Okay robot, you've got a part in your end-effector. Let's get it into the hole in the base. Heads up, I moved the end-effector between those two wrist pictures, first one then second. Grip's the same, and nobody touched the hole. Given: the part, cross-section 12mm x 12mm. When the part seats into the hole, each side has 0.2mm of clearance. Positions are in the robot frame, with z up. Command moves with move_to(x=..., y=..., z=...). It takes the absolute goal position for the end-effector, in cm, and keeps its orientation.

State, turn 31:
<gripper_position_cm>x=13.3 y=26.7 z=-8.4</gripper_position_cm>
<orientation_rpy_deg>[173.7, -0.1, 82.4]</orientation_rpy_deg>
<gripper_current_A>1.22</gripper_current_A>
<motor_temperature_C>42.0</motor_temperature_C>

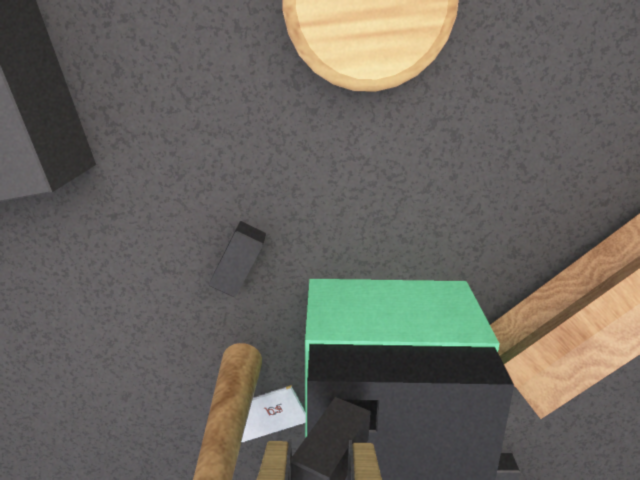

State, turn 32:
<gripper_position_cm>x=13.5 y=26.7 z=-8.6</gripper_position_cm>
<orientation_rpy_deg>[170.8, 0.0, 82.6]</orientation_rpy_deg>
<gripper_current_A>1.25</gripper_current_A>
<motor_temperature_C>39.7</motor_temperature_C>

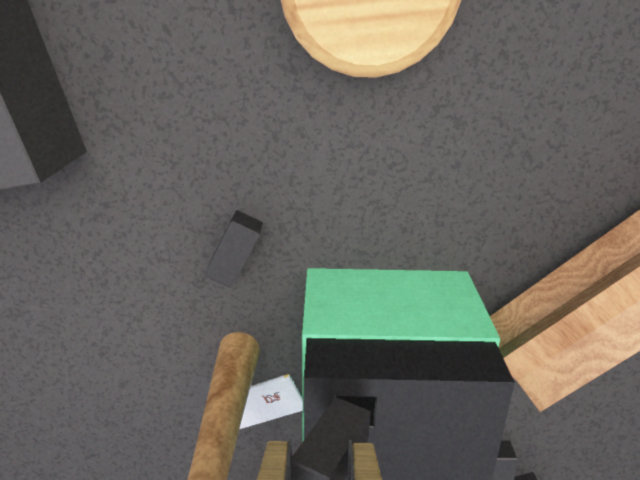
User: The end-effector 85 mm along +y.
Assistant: move_to(x=13.5, y=35.2, z=-8.6)

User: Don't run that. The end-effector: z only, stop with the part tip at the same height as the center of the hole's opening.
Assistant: move_to(x=13.5, y=26.7, z=-8.9)
